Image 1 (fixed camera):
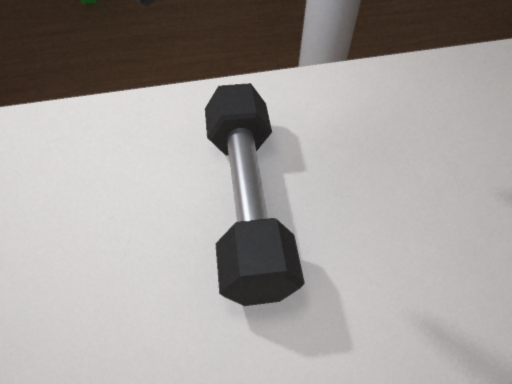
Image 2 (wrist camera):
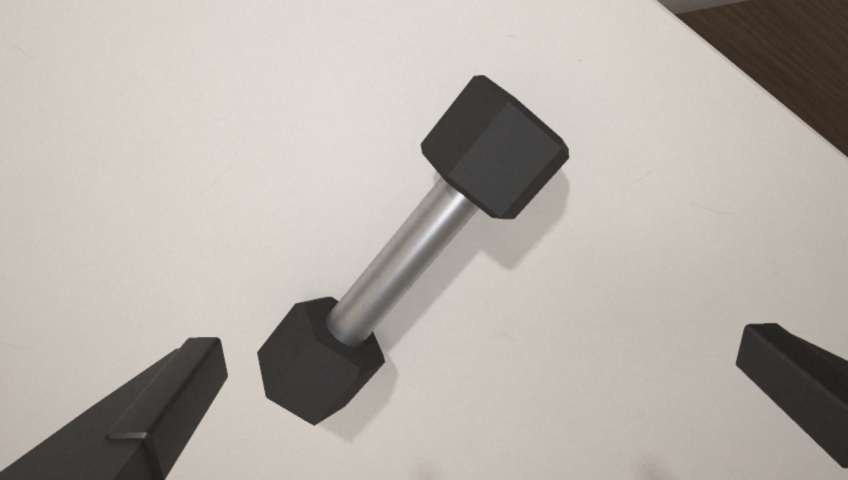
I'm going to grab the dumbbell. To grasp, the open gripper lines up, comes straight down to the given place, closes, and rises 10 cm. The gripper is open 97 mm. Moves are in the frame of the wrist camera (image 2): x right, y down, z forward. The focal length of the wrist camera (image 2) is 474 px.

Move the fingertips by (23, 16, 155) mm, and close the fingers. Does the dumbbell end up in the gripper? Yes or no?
No

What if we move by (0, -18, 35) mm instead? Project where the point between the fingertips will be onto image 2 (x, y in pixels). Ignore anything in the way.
(465, 252)

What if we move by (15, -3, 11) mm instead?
(543, 322)
